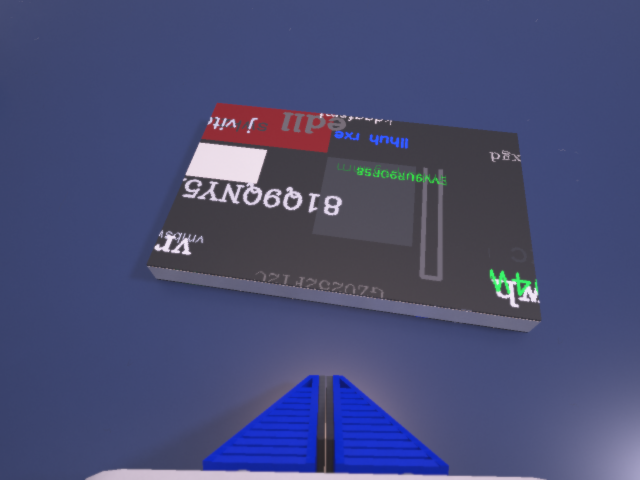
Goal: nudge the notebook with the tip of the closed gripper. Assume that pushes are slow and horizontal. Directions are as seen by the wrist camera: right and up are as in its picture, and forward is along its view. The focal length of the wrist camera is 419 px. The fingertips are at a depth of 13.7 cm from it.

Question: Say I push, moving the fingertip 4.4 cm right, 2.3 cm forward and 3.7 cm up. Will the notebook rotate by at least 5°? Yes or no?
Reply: Yes

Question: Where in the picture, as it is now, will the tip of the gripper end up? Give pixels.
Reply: [441, 273]

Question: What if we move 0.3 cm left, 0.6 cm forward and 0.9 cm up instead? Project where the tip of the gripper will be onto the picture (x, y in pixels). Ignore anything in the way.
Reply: [316, 359]

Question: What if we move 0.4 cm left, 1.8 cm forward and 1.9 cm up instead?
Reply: [313, 323]
